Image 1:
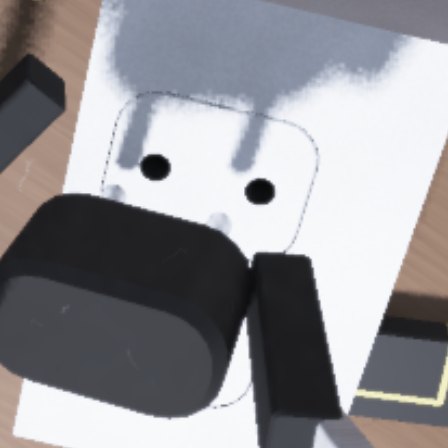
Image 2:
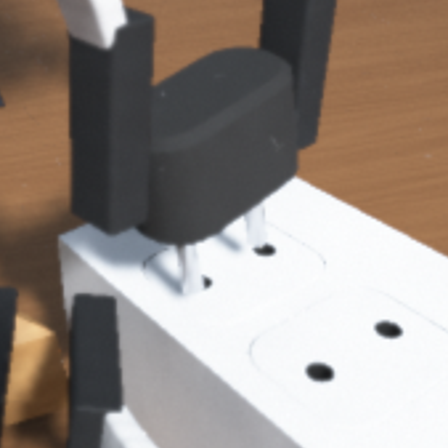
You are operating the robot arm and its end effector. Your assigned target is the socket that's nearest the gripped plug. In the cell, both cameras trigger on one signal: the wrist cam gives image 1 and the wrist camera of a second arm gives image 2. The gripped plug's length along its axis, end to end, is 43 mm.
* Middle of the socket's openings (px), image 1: [208, 179]
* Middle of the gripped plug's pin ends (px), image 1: [167, 207]
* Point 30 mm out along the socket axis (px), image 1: [198, 273]
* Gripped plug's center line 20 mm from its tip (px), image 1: [137, 265]
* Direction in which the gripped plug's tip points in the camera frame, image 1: [0.22, -0.35, 0.91]
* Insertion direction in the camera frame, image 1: [0.07, -0.40, 0.92]
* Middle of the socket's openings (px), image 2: [233, 265]
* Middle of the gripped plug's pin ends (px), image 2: [226, 264]
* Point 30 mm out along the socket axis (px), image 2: [236, 145]
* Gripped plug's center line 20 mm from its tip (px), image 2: [215, 189]
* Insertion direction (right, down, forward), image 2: [0.07, 0.86, 0.51]
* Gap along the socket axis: 5.5 mm
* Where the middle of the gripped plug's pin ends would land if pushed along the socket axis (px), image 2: [225, 285]
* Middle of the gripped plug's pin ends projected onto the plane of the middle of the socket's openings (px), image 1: [169, 192]
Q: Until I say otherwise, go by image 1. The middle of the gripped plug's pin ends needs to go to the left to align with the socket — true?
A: No
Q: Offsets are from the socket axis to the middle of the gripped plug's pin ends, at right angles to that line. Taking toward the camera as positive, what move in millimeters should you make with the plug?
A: 3.6 mm
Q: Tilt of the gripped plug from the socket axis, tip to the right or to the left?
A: Right
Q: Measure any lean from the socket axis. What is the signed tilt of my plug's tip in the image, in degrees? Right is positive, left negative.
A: 9.1°
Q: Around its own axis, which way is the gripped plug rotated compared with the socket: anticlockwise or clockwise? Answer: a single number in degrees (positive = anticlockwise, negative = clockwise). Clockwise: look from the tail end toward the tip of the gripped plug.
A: +3.3
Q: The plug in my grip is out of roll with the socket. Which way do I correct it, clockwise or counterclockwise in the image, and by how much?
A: Clockwise, by 3.3°.
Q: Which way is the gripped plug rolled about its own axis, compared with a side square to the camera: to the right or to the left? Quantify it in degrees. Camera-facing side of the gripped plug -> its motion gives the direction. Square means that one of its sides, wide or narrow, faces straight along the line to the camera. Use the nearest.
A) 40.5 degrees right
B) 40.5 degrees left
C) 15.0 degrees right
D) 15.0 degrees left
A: D
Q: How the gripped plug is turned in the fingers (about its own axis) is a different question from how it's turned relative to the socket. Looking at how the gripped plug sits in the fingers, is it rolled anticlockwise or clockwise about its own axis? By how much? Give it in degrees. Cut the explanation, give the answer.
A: 3.7 degrees clockwise
